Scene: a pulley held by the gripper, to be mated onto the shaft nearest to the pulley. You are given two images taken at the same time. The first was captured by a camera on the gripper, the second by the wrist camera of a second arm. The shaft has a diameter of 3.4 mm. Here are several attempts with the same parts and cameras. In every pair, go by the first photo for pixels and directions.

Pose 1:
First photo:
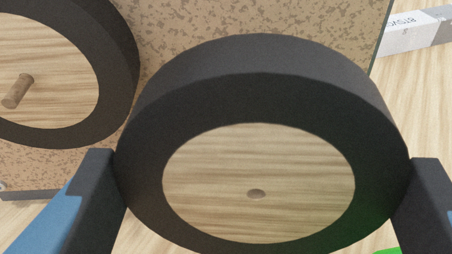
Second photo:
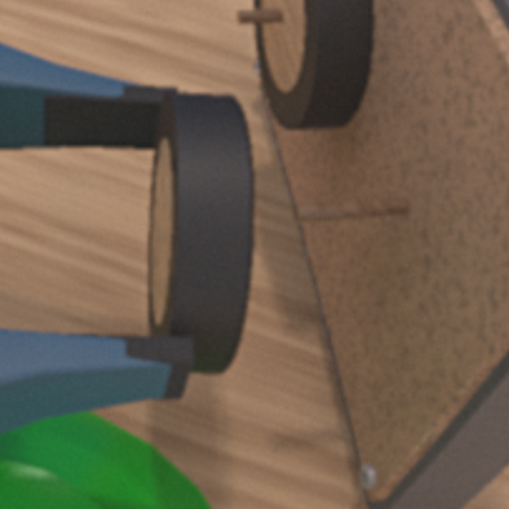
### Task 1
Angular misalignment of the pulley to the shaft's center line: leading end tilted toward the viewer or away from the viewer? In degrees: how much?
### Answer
away, 3°

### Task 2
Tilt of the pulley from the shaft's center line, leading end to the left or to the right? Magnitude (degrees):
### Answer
right, 6°

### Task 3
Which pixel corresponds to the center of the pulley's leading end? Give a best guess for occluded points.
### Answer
[256, 146]

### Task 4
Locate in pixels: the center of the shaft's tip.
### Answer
[249, 93]

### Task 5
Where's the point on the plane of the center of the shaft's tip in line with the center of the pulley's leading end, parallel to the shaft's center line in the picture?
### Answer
[250, 108]

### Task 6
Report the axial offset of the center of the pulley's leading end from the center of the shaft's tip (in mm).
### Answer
13 mm

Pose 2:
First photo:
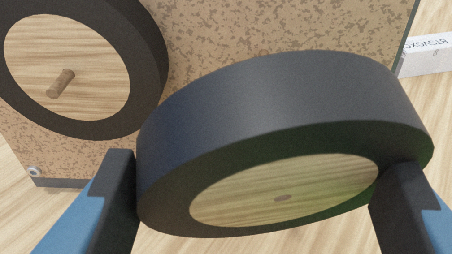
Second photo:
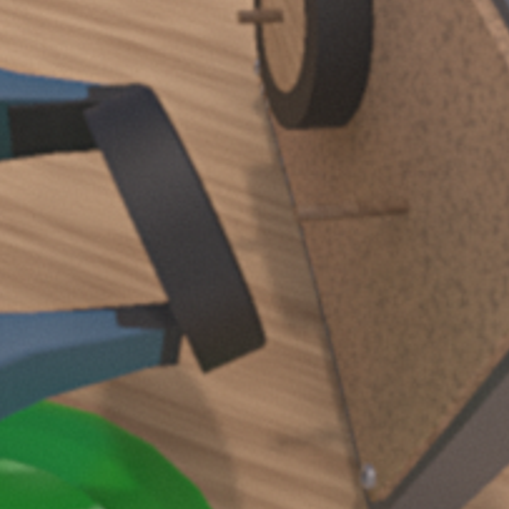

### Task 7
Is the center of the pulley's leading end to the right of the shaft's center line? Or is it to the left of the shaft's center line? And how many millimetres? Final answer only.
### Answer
0 mm

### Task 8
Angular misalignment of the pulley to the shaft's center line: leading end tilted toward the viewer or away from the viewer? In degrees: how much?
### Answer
toward, 19°

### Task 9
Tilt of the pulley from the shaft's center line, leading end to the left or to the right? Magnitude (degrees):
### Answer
left, 11°

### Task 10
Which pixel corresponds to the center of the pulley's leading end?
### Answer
[267, 140]

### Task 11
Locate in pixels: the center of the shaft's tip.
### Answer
[265, 98]

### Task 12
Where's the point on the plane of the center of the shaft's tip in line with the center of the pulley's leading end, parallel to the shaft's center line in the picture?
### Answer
[265, 92]

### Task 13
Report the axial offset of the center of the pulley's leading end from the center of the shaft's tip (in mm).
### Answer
18 mm
